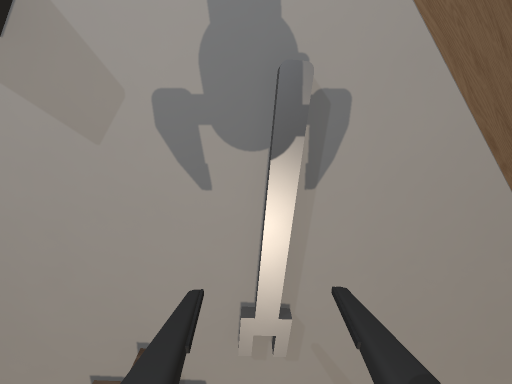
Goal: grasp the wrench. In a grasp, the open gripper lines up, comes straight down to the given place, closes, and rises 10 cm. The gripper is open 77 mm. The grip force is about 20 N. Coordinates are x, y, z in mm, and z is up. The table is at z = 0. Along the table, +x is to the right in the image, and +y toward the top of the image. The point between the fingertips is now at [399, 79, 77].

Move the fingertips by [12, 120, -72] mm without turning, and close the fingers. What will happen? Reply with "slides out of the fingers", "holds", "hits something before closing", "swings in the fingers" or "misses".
swings in the fingers

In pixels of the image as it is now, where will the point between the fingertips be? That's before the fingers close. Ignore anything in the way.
[279, 84]

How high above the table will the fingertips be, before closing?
5 mm

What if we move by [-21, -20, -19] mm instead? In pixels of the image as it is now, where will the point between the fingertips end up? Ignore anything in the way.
[235, 293]

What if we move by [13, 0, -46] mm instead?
[280, 247]
